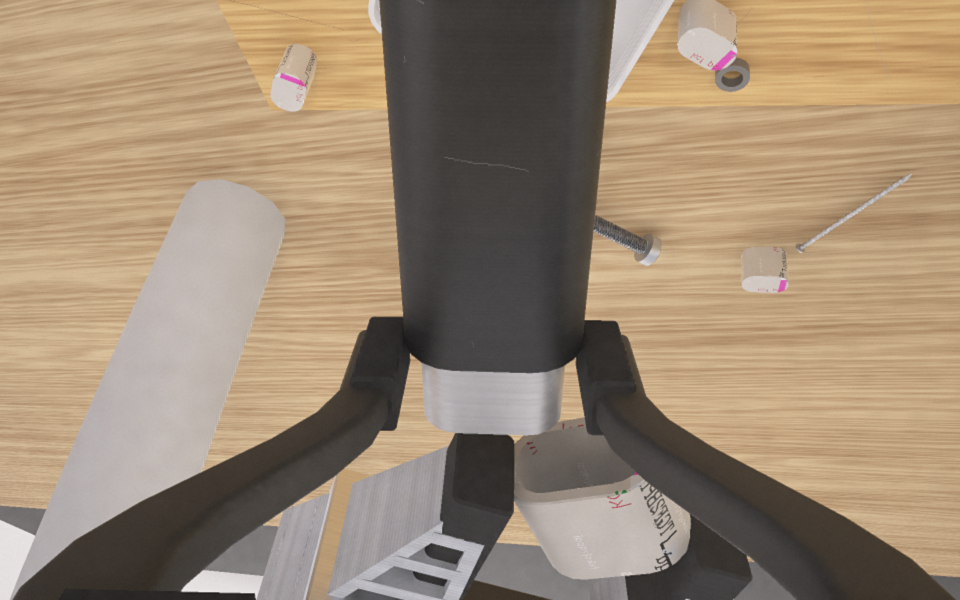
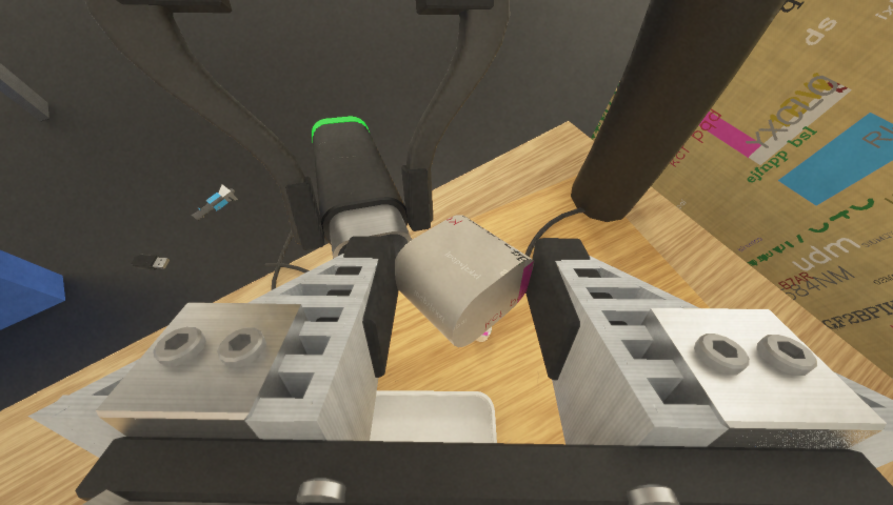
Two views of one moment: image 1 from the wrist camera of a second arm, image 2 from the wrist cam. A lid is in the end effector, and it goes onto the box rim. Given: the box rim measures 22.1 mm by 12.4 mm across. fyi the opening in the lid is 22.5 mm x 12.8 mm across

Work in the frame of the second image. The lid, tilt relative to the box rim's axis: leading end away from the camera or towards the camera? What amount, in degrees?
7° towards
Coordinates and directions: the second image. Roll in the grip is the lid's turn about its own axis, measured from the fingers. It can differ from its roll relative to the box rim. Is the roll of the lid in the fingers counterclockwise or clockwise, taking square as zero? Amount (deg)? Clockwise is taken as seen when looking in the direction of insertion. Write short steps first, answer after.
Across its leading end, its midline runs from (391, 279) to (470, 229)
Square in the fingers, that would run from (390, 276) to (469, 231)
So it's rolled about 4° counterclockwise
Answer: 4° counterclockwise
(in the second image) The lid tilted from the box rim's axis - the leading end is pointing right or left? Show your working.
Leading end at (433, 252)
20 mm back along its center line: (489, 297)
If it were straight, that would be at (461, 308)
The difference has a component of 31.6 px right
At about 4.44 px/mm, that's 31.6 / 4.44 = 7.1 mm
Its rear end leans asin(7.1 / 20) = 21° that way, so its leading end points left
Answer: Left
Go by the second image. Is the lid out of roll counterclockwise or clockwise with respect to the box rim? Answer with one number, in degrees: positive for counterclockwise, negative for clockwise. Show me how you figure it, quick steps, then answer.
Across its leading end, its midline runs from (391, 279) to (470, 229)
Matched to the box rim, that would run from (390, 275) to (469, 232)
So it's rolled about 5° counterclockwise
Answer: 5
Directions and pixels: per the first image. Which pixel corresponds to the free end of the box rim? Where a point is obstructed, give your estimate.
(492, 405)
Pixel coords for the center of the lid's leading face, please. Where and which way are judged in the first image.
(579, 456)
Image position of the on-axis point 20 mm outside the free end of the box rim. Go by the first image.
(491, 487)
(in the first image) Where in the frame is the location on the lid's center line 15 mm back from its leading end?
(605, 509)
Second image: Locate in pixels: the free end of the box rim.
(374, 253)
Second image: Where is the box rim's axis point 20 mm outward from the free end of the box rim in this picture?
(389, 306)
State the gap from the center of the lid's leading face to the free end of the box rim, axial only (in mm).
8.0
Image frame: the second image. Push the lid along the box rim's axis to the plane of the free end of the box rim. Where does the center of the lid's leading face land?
(424, 235)
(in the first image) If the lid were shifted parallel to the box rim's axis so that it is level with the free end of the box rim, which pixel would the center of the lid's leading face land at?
(583, 421)
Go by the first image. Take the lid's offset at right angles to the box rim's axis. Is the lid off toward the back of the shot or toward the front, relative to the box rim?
Toward the front
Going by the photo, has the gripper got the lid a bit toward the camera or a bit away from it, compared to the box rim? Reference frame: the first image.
A bit toward the camera, 2.0 mm.
